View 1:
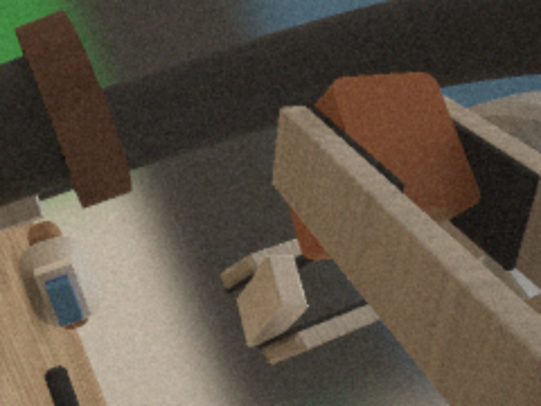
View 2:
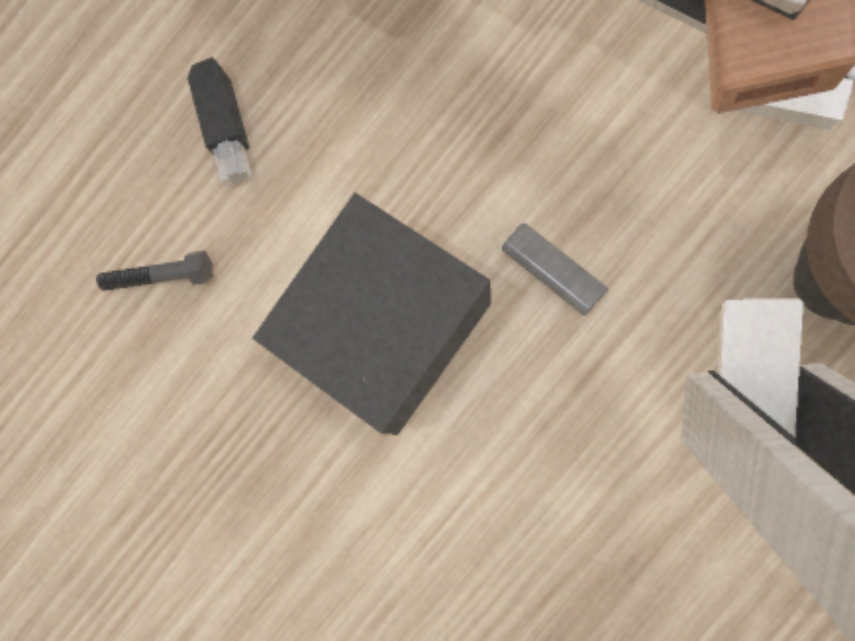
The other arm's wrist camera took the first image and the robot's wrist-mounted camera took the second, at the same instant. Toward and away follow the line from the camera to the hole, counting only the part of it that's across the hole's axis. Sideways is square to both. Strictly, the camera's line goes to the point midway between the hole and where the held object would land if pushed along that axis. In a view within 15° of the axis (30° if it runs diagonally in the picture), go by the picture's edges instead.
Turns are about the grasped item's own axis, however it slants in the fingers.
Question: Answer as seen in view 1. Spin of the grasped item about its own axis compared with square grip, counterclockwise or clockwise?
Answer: clockwise
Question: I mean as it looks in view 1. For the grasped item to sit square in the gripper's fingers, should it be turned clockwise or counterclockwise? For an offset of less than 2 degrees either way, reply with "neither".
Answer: counterclockwise
